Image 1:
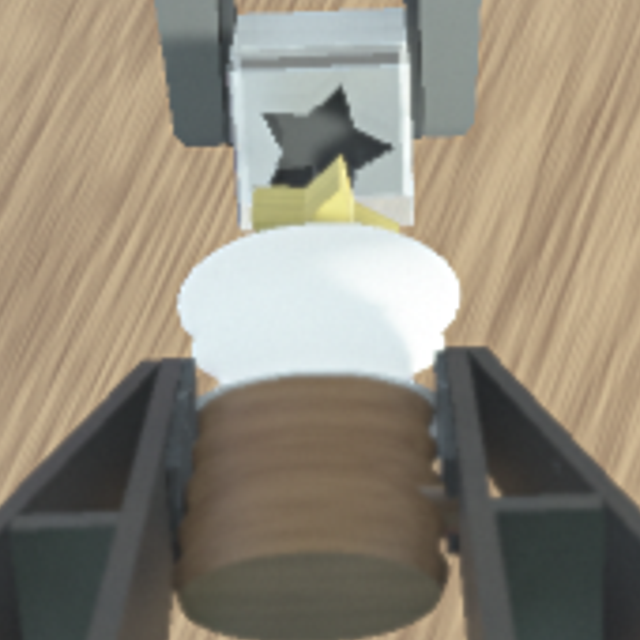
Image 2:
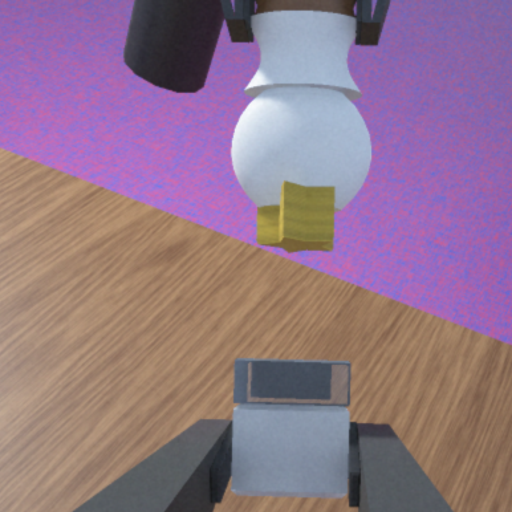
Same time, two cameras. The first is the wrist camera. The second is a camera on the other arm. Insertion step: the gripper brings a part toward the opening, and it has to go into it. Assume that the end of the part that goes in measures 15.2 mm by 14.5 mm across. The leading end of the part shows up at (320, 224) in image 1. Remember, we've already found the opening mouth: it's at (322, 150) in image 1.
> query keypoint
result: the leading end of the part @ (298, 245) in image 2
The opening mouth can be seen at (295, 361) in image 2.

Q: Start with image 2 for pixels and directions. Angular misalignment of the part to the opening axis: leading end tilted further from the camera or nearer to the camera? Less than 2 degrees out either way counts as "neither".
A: neither

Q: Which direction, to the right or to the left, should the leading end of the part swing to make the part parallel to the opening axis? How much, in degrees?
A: 0 degrees
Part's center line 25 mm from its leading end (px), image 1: (317, 330)
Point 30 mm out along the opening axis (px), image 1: (319, 256)
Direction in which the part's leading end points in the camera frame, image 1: [0.00, -0.37, 0.93]
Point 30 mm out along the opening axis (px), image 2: (300, 201)
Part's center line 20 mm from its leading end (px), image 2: (301, 139)
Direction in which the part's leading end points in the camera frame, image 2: [-0.03, 1.00, 0.00]
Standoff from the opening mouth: 21.7 mm
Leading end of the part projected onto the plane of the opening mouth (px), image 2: (295, 361)
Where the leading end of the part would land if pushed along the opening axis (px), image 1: (322, 150)
